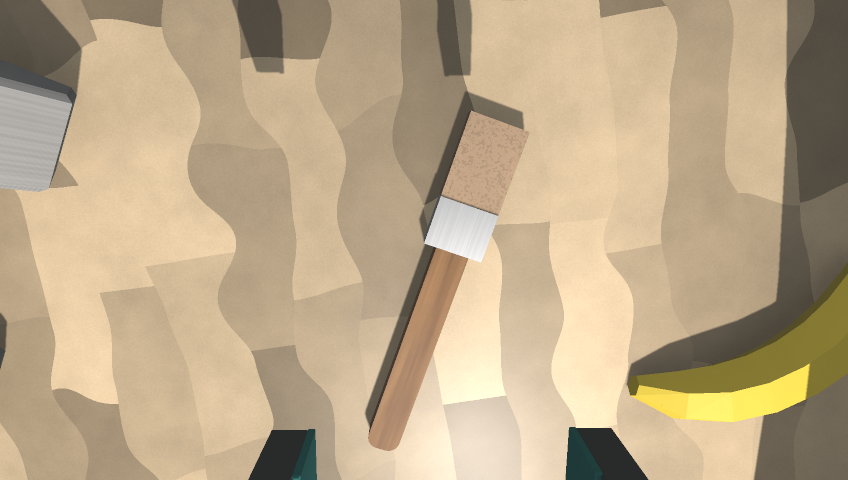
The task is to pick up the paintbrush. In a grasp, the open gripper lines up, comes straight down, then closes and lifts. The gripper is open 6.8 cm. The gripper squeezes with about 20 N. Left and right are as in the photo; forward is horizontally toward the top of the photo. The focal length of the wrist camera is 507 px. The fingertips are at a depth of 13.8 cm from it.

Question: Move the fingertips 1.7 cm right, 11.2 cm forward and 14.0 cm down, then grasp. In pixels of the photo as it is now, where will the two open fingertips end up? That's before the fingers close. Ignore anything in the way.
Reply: [390, 93] and [524, 95]

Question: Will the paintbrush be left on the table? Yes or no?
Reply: Yes

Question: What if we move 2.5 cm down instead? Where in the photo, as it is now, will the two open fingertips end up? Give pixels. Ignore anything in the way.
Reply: [330, 419] and [542, 418]

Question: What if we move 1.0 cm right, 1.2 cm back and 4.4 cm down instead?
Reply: [368, 423] and [555, 422]

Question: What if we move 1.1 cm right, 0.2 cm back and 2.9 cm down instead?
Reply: [366, 417] and [572, 416]
